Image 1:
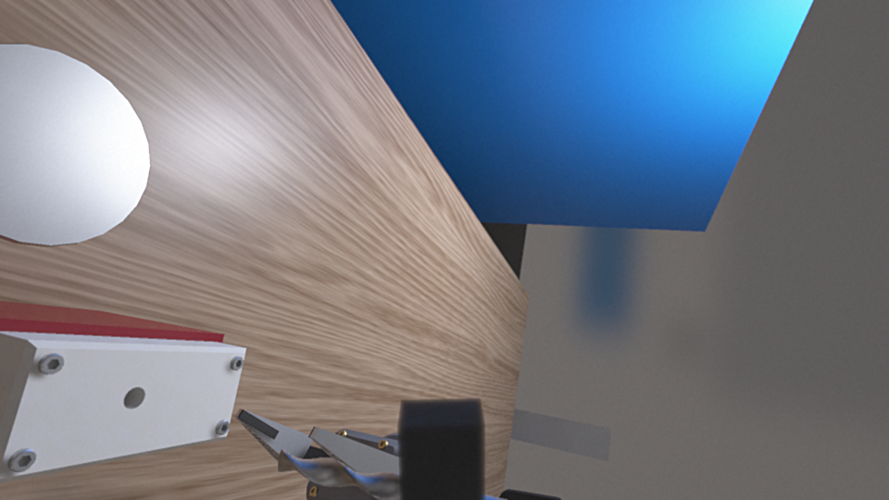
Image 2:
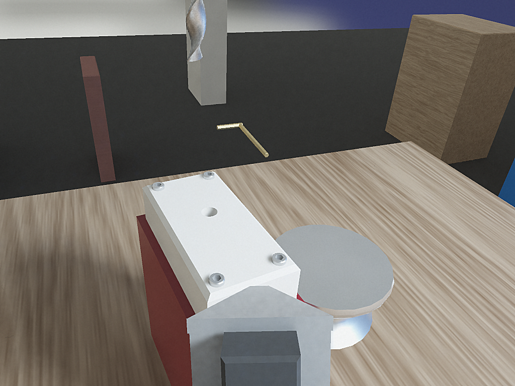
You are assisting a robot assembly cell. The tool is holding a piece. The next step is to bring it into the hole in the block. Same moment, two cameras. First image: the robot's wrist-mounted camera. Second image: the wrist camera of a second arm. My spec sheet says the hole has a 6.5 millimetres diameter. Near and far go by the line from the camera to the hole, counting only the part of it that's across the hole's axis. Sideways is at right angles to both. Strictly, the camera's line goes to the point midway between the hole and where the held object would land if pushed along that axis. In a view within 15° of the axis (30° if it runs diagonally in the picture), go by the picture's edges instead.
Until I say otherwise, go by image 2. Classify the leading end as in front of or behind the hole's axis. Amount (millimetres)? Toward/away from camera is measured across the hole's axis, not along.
1.1 mm behind
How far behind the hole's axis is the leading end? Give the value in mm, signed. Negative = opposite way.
1.1
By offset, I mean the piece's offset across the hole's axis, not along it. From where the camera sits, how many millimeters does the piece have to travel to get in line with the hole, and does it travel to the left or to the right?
4.1 mm, to the right
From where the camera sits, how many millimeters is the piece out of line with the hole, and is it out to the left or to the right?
4.1 mm, to the left
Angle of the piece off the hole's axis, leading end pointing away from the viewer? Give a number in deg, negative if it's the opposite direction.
13
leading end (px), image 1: (280, 460)
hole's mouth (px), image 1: (134, 398)
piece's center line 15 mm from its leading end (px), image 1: (338, 474)
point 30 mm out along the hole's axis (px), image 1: (206, 419)
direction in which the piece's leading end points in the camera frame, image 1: [-0.97, -0.14, 0.17]
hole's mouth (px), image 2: (209, 211)
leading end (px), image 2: (194, 58)
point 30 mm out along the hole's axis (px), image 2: (208, 143)
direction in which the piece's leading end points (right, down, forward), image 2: [-0.14, 0.70, 0.70]
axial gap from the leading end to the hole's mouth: 59.4 mm
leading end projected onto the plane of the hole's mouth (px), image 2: (198, 210)
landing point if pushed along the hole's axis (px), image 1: (123, 410)
